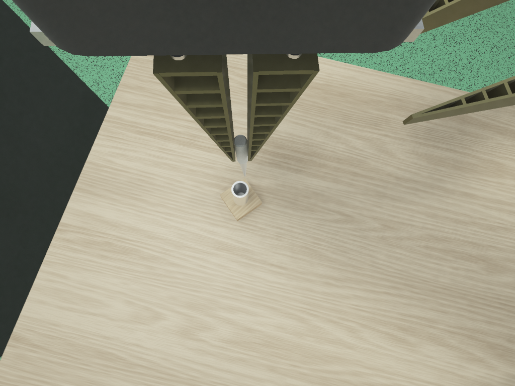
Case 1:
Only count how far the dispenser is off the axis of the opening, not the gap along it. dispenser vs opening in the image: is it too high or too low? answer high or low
high
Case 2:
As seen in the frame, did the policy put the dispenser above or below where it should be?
Above
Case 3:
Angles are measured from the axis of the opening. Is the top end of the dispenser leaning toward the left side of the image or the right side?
Left side
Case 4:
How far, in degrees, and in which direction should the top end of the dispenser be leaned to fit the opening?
2° to the right
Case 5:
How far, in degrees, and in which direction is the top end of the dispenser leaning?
2° to the left
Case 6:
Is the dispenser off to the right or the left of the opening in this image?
The right
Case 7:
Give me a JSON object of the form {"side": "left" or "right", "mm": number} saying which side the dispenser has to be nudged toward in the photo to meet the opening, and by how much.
{"side": "left", "mm": 4.9}
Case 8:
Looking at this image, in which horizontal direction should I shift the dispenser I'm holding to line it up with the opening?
To the left.
